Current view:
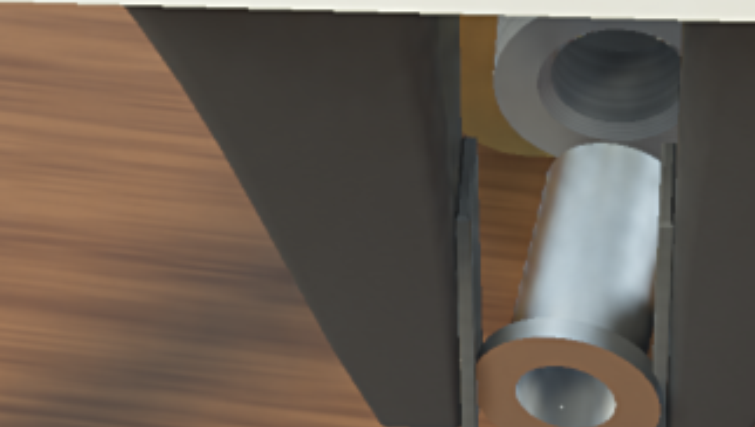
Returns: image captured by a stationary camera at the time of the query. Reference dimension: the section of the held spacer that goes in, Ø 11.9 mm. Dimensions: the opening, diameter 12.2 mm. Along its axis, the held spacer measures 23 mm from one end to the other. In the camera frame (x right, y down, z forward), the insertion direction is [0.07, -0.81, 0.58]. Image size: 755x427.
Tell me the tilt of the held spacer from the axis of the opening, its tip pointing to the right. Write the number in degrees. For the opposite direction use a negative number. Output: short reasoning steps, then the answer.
Tip at (614, 189)
20 mm back along its center line: (572, 368)
If it were straight, that would be at (605, 369)
The difference has a component of 33.4 px to the left
At about 11.92 px/mm, that's 33.4 / 11.92 = 2.8 mm
Its back end leans asin(2.8 / 20) = 8° that way, so its tip points to the right
So: 8
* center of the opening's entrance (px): (618, 86)
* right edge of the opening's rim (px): (686, 89)
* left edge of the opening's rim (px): (550, 83)
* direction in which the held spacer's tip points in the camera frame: [0.21, -0.80, 0.56]
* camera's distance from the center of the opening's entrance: 31.5 cm
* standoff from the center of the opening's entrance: 12.2 mm
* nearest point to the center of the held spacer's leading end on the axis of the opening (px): (613, 189)
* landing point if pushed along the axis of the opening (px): (618, 86)
